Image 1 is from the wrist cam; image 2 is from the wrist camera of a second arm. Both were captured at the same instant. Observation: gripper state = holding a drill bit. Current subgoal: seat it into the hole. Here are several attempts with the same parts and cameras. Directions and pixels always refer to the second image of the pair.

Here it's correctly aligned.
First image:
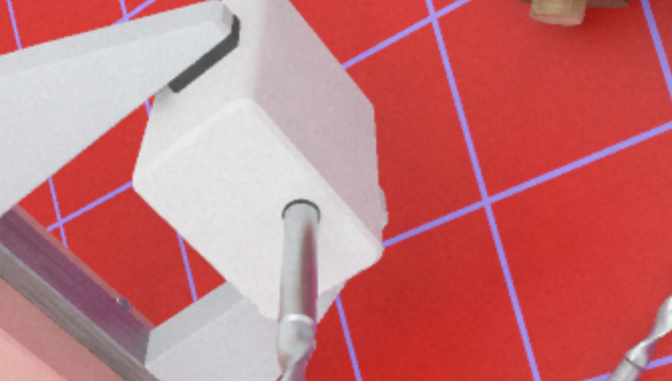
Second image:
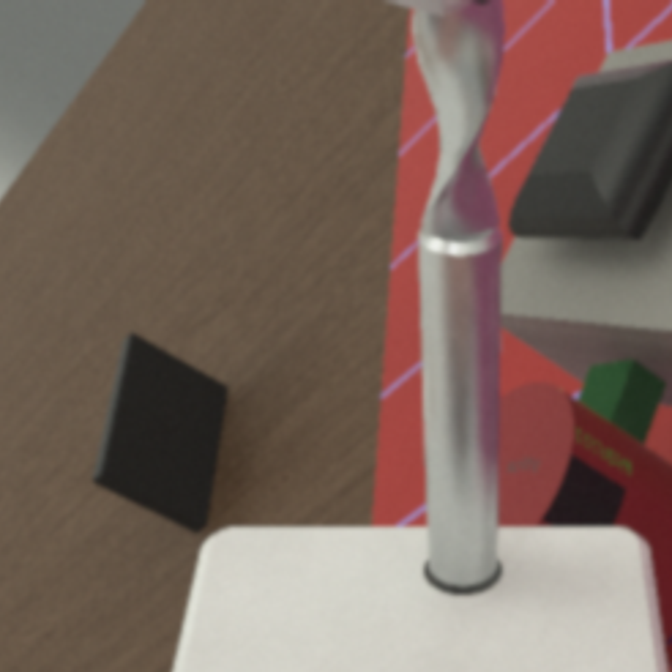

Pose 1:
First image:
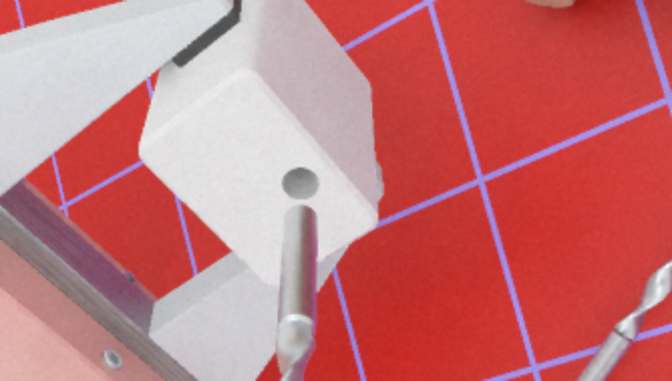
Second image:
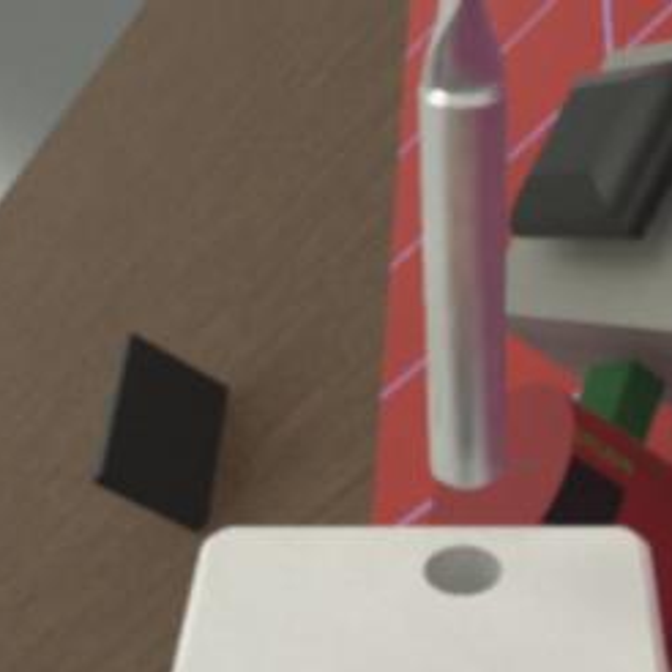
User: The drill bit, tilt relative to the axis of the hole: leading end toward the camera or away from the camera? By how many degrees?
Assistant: 0°
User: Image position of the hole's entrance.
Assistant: (463,570)
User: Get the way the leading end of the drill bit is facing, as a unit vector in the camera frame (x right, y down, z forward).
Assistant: [0.01, 0.74, 0.68]

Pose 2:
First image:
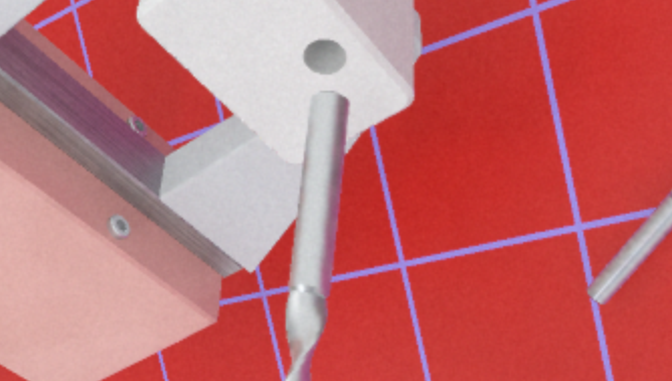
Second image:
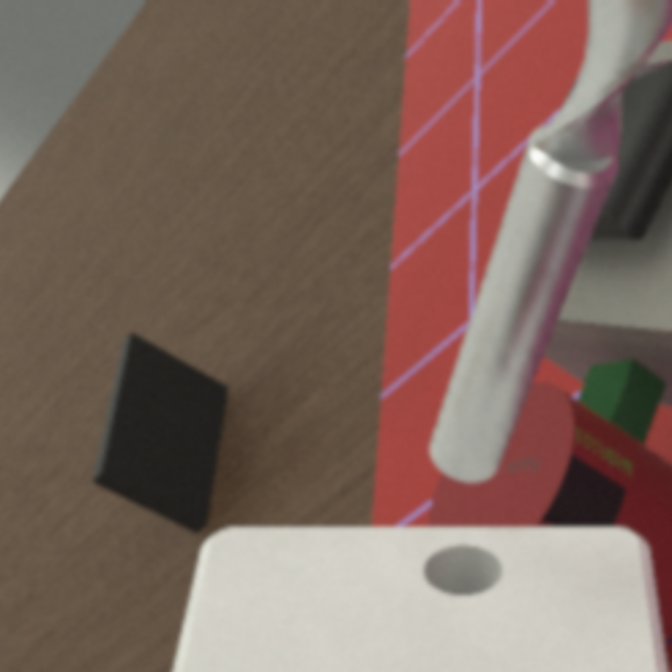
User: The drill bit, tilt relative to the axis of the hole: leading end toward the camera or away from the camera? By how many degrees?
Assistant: away, 15°
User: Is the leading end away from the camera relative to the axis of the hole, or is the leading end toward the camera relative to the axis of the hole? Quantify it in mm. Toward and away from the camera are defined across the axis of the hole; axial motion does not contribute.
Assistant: away, 1 mm
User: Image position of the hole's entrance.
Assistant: (463,570)
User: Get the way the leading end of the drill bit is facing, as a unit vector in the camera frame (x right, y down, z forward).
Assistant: [-0.24, 0.51, 0.83]

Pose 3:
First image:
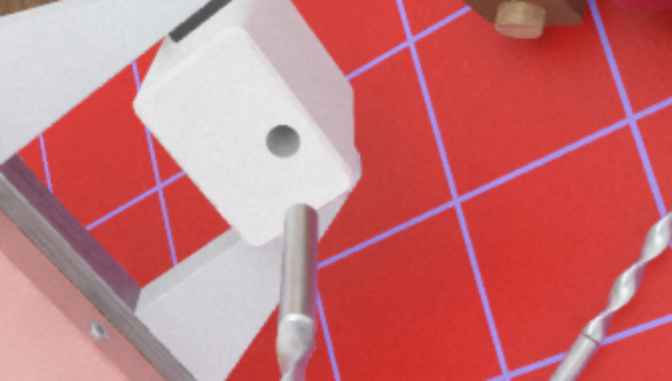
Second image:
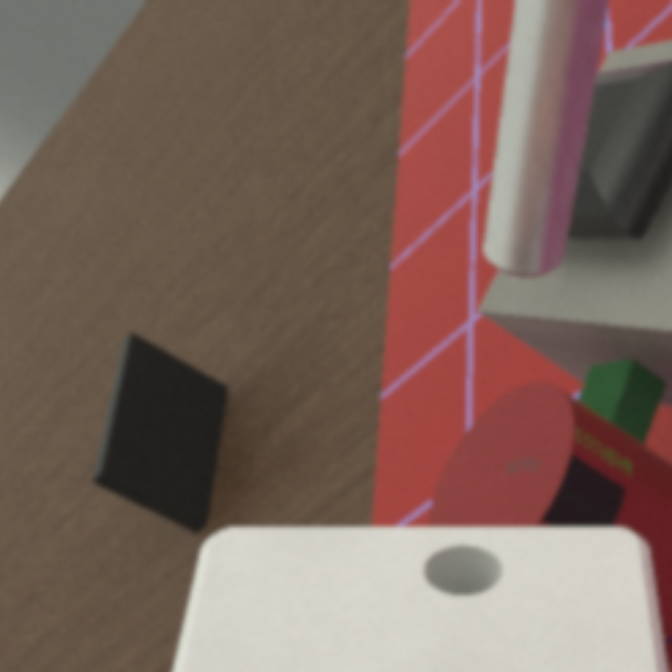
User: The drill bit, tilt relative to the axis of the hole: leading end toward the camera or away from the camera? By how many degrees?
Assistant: away, 4°
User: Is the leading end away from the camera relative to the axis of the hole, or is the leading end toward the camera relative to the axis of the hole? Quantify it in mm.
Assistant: away, 2 mm
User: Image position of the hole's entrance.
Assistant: (463,570)
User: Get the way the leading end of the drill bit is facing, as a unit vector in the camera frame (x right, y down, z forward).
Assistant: [-0.11, 0.68, 0.73]
